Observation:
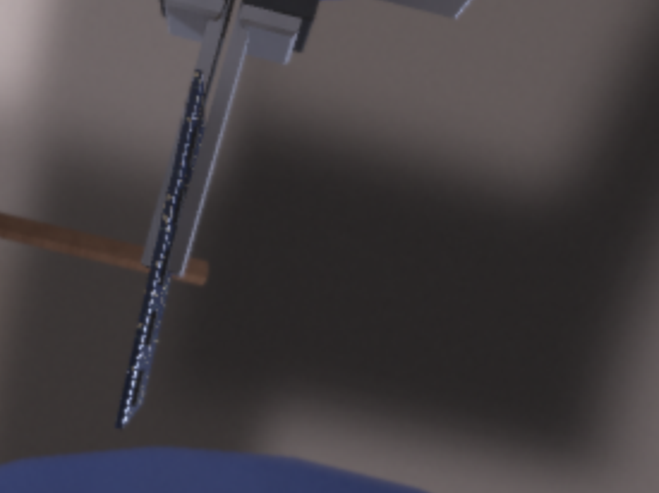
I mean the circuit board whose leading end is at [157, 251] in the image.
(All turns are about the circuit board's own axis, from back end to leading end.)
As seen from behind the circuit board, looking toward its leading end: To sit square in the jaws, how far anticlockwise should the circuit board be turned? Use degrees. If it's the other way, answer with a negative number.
3
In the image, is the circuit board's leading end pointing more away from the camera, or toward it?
Toward
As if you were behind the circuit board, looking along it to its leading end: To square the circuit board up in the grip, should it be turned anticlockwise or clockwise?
Anticlockwise
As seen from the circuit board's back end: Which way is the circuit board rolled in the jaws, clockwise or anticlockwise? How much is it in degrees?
Clockwise, 3°
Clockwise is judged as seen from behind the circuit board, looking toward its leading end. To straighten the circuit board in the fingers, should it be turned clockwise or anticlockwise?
Anticlockwise
